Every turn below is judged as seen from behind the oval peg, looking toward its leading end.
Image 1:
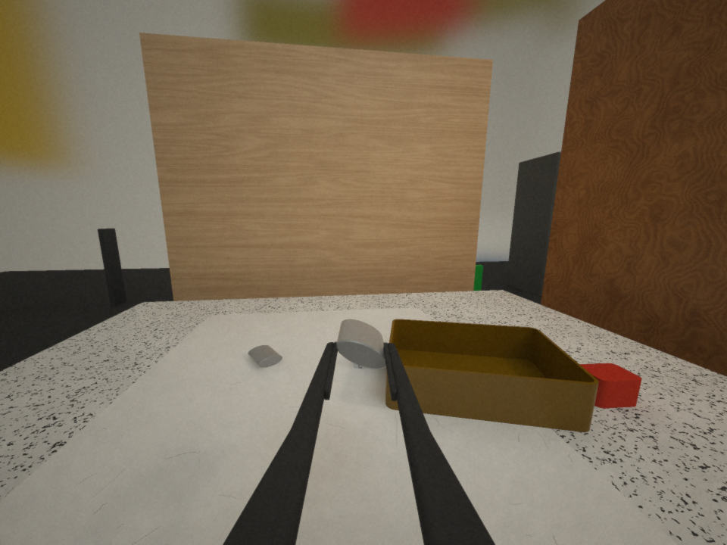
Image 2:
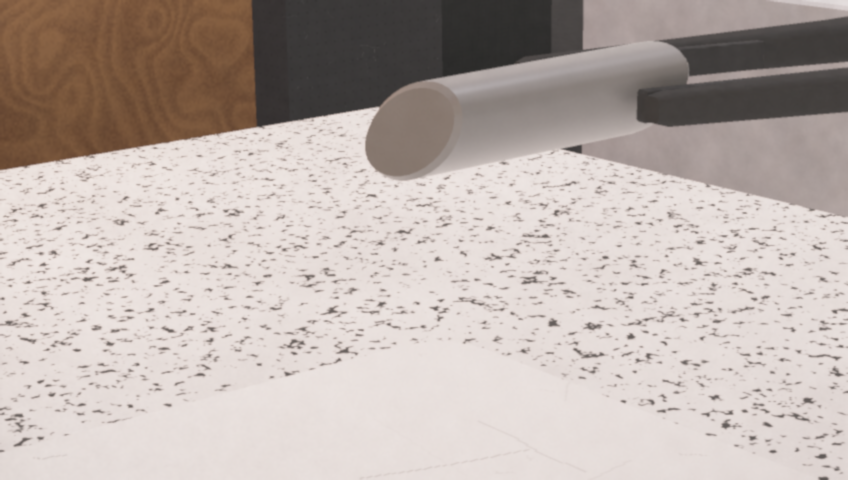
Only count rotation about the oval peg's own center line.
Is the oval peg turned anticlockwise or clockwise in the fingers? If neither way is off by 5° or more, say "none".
Clockwise

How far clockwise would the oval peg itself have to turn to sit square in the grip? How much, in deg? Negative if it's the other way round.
-23
